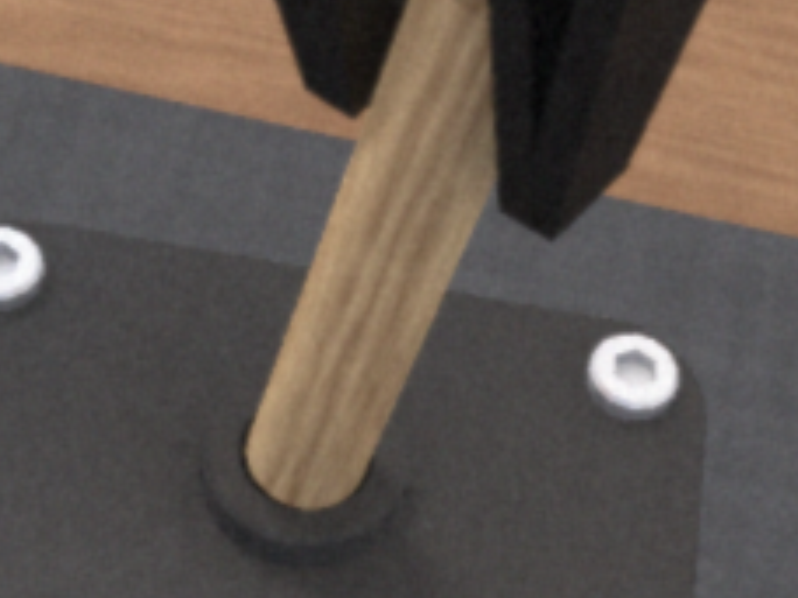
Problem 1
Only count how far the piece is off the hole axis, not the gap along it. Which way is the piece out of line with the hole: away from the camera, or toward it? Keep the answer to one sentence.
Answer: It is out of line toward the camera.
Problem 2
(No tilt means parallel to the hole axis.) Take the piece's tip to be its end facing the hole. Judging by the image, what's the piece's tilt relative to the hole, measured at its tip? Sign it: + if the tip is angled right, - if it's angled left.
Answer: -7°
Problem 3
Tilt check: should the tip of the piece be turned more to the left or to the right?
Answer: right
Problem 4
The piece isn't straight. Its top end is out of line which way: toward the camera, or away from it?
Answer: toward
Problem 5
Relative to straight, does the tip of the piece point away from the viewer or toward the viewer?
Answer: away
